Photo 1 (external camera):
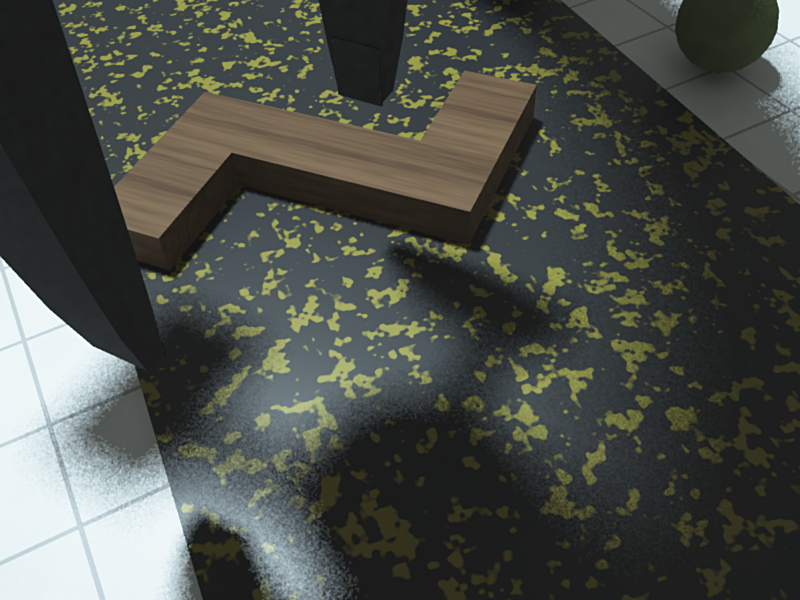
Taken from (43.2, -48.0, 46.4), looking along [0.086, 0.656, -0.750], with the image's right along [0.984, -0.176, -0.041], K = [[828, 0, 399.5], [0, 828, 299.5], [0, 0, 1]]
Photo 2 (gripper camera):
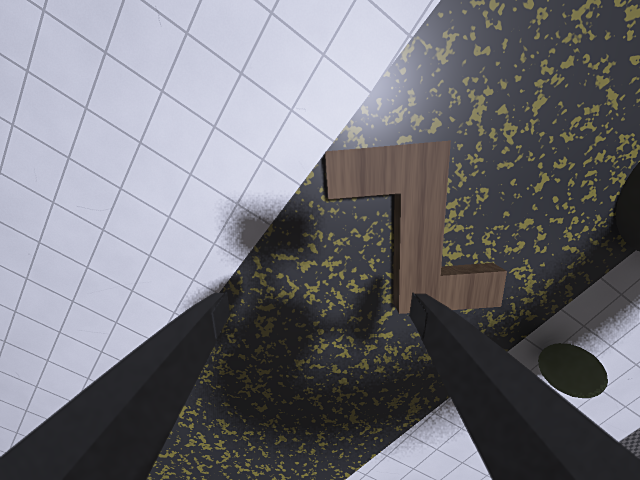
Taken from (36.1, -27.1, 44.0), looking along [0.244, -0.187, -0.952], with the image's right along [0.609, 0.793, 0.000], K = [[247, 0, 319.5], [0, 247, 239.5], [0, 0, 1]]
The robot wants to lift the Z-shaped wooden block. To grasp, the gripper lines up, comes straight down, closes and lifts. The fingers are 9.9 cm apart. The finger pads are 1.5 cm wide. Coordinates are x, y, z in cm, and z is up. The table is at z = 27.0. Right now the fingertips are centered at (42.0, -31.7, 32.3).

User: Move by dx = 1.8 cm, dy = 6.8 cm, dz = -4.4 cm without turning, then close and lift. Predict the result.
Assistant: It's held firmly, and lifts cleanly.

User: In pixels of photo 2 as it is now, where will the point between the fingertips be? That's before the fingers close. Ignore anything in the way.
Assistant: (415, 233)
